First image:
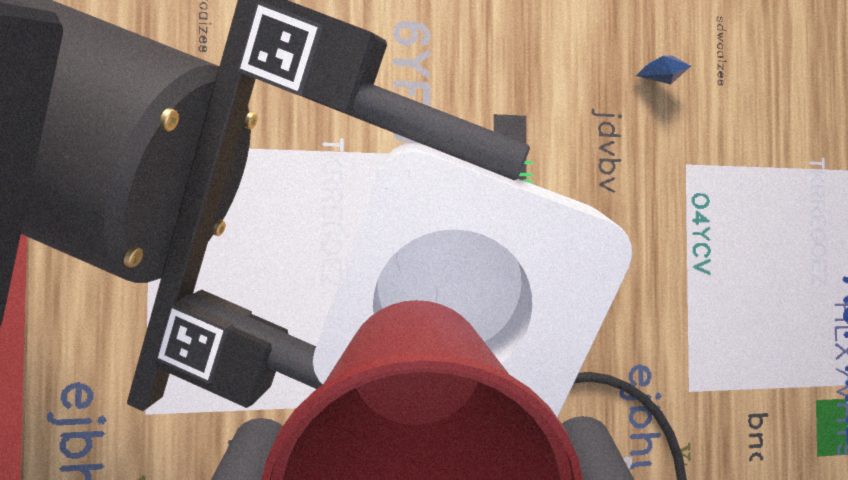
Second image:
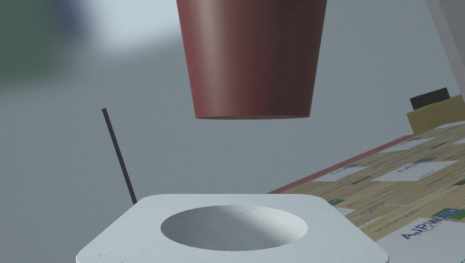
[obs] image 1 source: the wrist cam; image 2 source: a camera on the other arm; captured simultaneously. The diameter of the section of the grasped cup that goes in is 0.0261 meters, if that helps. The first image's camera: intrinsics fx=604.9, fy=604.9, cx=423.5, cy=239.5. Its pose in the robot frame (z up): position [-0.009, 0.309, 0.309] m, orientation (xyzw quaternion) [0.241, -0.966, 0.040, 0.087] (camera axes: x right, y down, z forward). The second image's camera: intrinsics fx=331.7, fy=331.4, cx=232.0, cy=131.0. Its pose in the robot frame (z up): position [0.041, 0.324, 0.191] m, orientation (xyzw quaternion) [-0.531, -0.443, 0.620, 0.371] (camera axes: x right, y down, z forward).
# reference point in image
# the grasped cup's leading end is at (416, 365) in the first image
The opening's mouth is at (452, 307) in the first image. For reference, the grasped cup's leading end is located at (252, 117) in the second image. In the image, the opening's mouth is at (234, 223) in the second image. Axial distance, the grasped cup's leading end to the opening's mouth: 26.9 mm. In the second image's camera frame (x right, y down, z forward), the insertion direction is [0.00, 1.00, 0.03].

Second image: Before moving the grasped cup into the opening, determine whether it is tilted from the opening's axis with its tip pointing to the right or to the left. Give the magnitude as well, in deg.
0.6 deg right

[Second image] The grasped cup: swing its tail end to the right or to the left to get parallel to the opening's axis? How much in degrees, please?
0.6 deg right

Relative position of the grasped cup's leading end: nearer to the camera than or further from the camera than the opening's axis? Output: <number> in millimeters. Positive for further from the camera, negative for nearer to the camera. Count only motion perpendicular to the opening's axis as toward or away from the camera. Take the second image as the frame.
-7.1

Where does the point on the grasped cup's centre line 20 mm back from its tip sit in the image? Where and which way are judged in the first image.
(418, 423)

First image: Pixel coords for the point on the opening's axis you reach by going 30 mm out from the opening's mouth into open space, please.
(460, 366)

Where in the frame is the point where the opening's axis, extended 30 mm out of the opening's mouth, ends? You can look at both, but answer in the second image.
(234, 106)

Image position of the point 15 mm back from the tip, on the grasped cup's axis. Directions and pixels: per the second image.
(251, 53)

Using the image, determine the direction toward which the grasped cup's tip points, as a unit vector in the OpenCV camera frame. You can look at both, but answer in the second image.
[0.01, 1.00, 0.00]

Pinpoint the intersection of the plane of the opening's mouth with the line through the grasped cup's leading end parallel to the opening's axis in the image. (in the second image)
(251, 232)

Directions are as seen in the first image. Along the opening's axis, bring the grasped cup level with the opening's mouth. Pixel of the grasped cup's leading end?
(416, 312)

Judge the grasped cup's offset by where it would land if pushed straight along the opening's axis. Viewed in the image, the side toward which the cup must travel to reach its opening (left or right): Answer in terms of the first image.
Right

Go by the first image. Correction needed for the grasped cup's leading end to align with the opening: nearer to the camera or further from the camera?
Nearer
